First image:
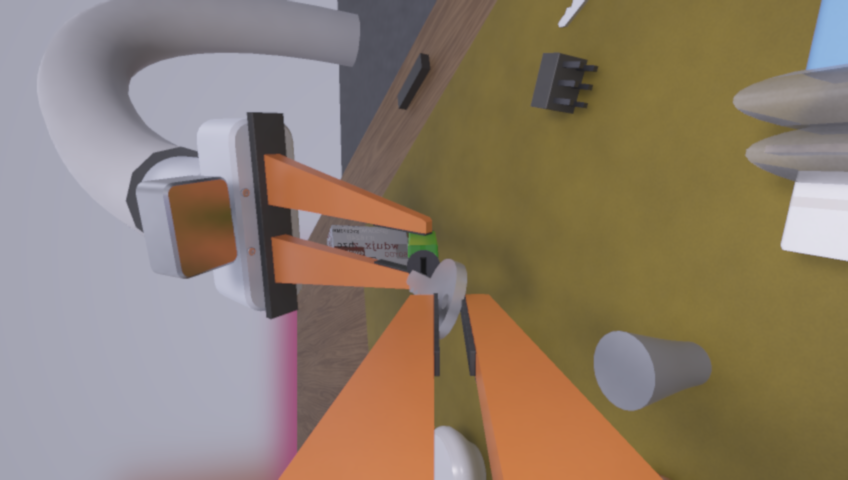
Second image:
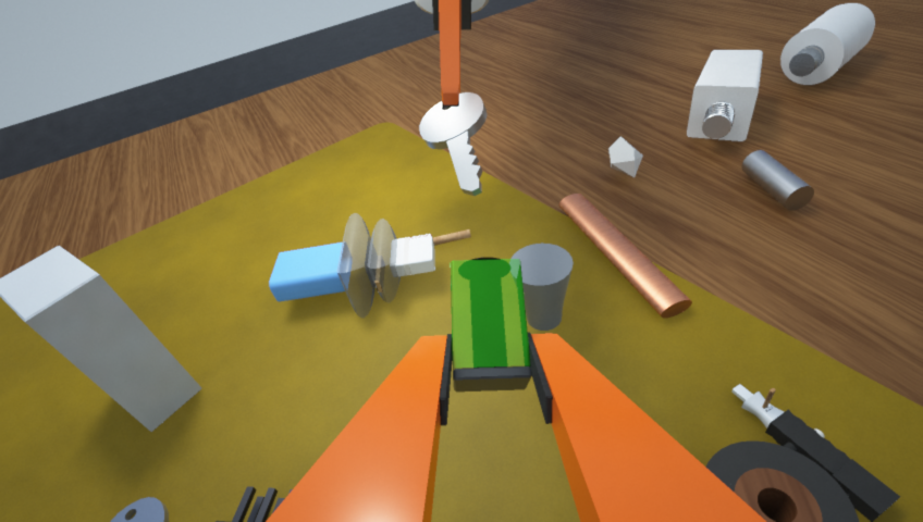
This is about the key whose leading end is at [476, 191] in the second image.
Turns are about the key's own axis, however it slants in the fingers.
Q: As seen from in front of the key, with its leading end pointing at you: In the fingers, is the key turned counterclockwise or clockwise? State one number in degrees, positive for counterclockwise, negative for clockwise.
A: 21

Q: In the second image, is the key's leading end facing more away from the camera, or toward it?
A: toward

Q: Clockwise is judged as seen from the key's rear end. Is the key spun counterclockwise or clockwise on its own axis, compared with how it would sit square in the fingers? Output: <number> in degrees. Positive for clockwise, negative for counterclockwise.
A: 21
